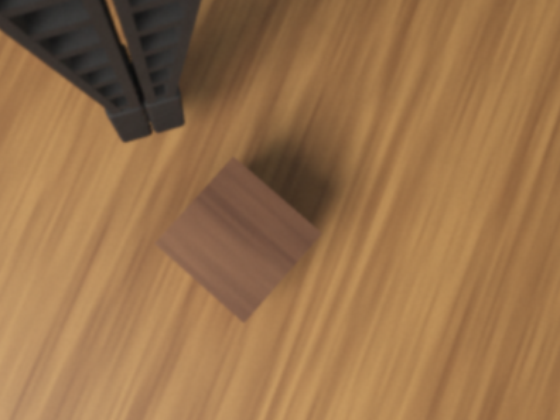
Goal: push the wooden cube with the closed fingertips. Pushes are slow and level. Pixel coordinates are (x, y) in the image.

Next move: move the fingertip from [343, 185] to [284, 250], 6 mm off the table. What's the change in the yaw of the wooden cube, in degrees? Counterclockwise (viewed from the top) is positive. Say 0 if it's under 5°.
-34
